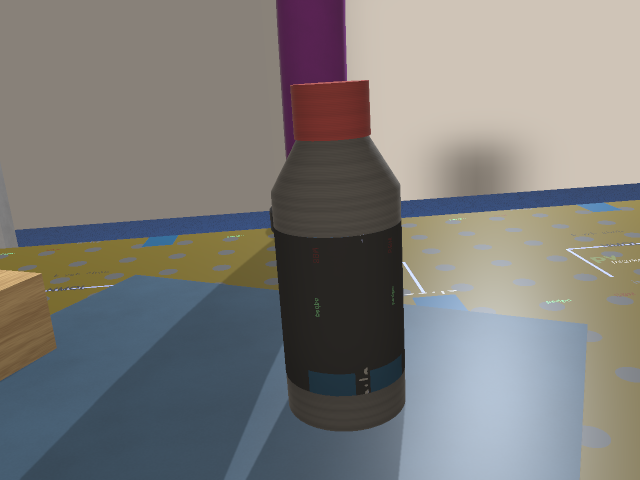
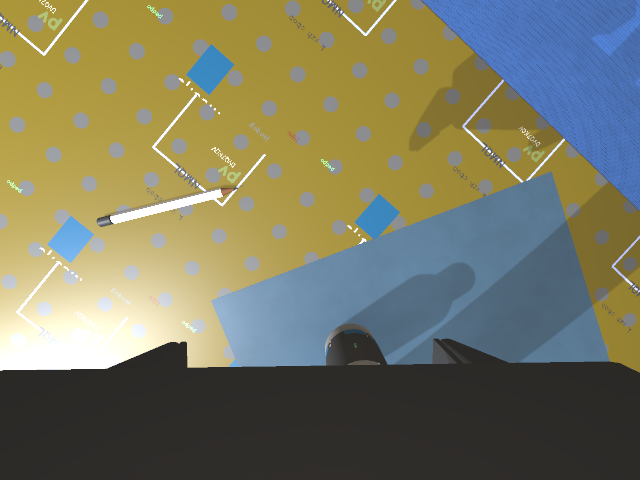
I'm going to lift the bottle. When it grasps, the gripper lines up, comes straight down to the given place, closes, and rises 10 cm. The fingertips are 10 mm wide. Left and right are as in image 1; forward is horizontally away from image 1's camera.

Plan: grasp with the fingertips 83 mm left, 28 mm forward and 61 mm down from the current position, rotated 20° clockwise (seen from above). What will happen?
It's held firmly, and lifts cleanly.
